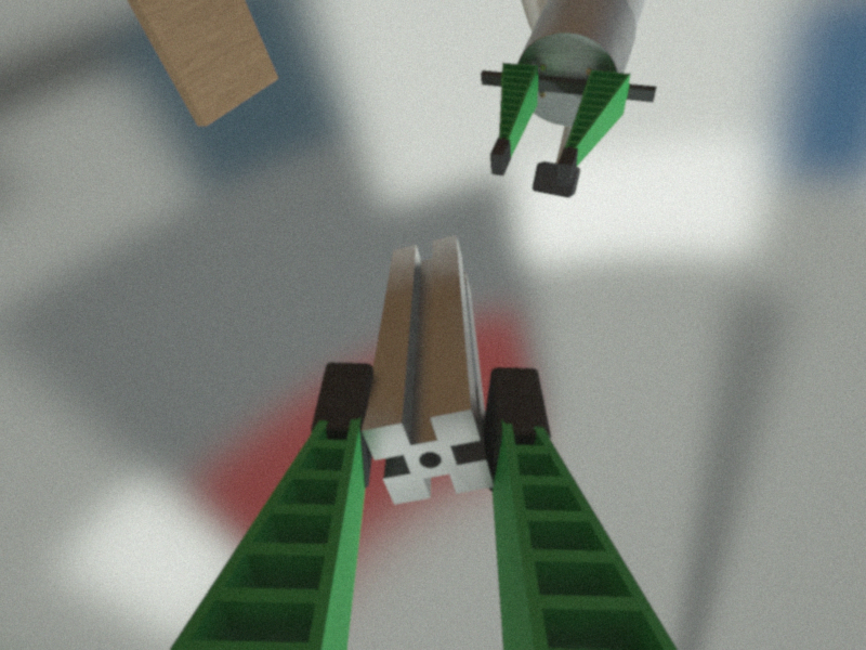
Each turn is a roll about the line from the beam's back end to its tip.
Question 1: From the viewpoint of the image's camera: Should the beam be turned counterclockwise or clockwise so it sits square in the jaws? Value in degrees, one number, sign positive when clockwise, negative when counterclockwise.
16.5
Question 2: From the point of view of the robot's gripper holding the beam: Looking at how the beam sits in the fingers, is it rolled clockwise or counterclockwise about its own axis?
counterclockwise
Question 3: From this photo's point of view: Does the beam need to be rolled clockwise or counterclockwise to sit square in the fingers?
clockwise
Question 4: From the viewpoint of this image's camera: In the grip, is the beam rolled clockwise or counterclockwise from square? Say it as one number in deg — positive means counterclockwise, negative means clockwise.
16.5
